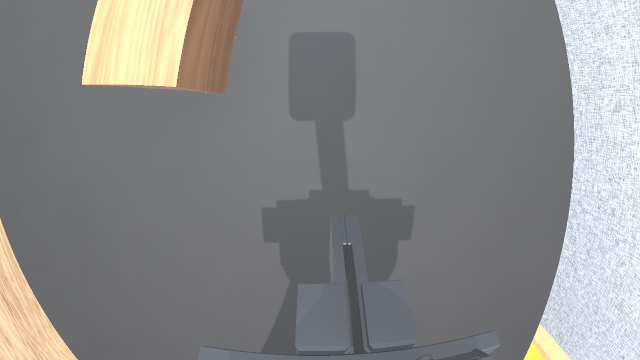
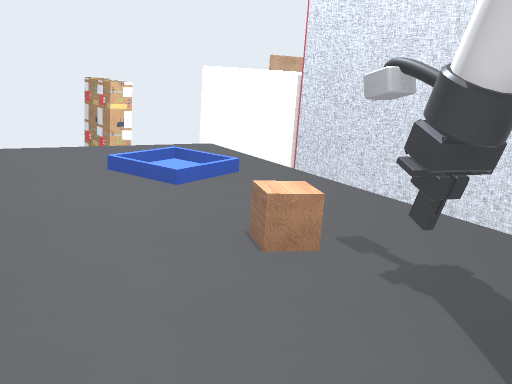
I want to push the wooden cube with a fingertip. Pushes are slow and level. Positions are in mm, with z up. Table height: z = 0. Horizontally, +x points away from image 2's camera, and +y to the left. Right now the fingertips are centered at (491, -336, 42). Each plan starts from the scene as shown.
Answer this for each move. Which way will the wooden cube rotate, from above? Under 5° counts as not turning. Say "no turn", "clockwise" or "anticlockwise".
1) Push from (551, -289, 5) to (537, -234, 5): clockwise
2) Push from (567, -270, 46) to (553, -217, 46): anticlockwise
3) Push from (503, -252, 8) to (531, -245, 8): anticlockwise
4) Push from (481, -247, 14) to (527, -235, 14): anticlockwise
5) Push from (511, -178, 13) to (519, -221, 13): anticlockwise
